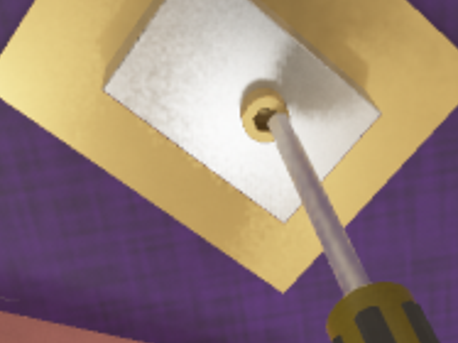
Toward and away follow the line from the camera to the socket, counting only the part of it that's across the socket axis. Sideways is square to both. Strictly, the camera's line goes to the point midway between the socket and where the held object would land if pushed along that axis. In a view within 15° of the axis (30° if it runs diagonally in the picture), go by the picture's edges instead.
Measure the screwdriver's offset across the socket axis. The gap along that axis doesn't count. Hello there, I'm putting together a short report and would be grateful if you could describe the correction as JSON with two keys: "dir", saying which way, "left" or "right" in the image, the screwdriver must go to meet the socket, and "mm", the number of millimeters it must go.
{"dir": "left", "mm": 3.0}

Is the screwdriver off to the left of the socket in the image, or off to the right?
It's off to the right.

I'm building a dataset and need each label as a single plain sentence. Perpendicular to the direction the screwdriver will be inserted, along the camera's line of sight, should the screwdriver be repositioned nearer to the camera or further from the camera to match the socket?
It should be repositioned nearer to the camera.

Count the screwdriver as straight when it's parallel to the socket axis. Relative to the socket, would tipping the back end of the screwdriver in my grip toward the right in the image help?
No

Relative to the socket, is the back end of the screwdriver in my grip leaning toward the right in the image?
Yes

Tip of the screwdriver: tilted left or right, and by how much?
Left by 3.1°

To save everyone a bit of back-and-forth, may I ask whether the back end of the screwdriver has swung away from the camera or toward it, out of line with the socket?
Away

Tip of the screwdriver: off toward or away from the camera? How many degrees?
Toward, 18.2°
